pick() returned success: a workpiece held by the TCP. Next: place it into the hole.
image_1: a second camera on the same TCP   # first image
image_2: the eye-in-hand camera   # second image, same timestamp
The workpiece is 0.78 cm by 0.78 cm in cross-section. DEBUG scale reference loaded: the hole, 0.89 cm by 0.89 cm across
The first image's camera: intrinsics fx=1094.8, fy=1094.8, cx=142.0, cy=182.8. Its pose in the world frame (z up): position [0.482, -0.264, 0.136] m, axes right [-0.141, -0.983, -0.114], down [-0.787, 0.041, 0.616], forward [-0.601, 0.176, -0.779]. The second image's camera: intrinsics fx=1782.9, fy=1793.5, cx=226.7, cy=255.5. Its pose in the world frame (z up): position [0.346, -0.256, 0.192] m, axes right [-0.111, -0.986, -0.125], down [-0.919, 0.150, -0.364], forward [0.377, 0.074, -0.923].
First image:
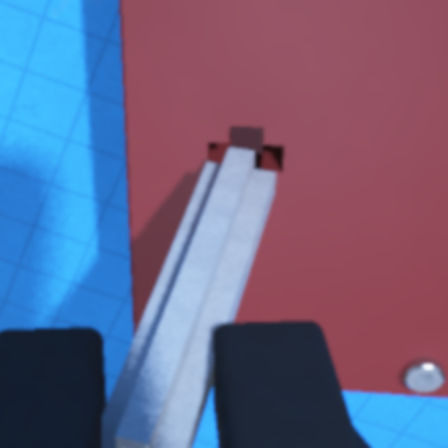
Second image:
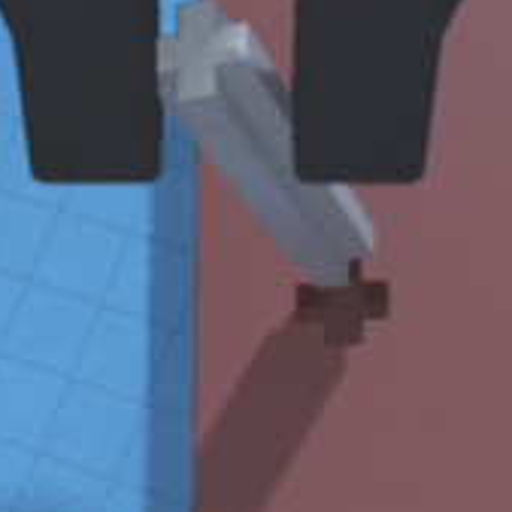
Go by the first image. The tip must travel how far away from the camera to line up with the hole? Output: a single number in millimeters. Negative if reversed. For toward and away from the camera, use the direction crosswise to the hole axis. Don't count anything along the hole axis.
2.7

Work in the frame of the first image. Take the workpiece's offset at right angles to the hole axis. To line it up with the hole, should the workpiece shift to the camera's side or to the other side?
the other side

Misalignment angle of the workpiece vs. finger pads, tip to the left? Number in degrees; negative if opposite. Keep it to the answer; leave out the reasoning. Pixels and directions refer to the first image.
-17

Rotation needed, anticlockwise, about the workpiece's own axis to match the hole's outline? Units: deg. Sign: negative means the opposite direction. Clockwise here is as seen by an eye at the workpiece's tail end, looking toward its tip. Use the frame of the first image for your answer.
0

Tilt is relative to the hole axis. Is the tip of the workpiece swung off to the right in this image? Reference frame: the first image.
Yes.

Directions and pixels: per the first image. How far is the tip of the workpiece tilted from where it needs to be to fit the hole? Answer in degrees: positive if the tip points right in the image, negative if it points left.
+10°
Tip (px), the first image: (242, 174)
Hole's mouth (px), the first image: (245, 157)
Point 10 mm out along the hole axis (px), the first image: (241, 211)
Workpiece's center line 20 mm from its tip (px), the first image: (197, 296)
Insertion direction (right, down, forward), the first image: [0.11, -0.62, 0.78]
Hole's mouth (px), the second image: (342, 301)
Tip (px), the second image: (334, 248)
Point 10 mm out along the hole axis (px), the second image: (334, 263)
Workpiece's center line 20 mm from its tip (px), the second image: (275, 163)
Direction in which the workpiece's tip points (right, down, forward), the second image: [0.30, 0.34, 0.89]
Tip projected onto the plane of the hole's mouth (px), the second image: (339, 274)
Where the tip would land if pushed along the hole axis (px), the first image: (244, 138)
